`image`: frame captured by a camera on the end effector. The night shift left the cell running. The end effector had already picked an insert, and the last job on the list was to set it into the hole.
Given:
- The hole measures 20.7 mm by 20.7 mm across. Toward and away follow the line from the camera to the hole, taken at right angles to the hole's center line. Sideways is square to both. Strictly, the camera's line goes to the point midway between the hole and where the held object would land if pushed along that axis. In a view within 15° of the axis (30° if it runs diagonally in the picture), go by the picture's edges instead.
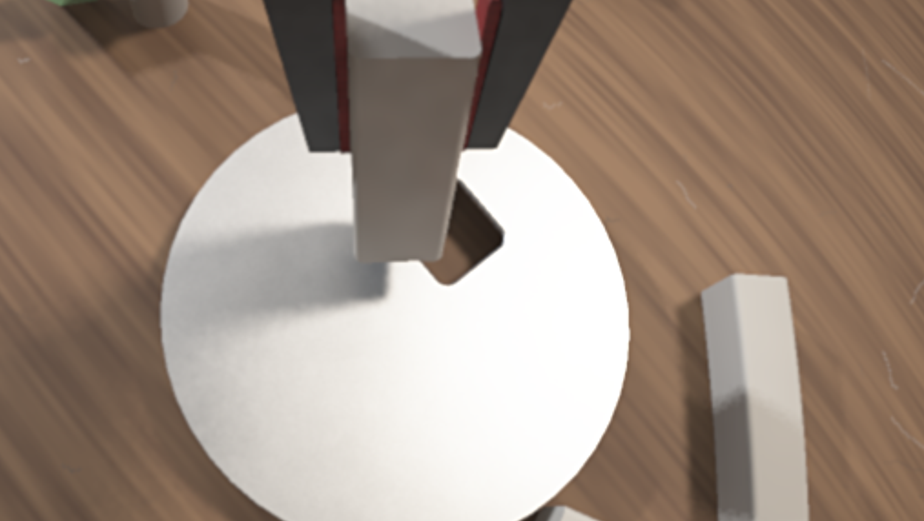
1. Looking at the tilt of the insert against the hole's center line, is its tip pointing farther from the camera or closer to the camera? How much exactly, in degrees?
Closer, 5°
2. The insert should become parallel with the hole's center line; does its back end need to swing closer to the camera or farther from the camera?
Closer
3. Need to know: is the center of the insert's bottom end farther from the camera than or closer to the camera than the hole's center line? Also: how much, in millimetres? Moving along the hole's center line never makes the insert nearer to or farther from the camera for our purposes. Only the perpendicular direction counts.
Closer, 10.1 mm
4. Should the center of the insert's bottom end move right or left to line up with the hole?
Right
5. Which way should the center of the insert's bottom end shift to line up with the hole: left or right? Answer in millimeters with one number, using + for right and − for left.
+11.4
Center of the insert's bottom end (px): (396, 223)
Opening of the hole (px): (450, 230)
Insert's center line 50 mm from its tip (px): (407, 66)
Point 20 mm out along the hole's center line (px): (468, 196)
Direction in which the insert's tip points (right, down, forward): [0.02, 0.29, 0.96]
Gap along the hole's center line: 14.1 mm
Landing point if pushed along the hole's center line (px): (388, 246)
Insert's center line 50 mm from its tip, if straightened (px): (438, 105)
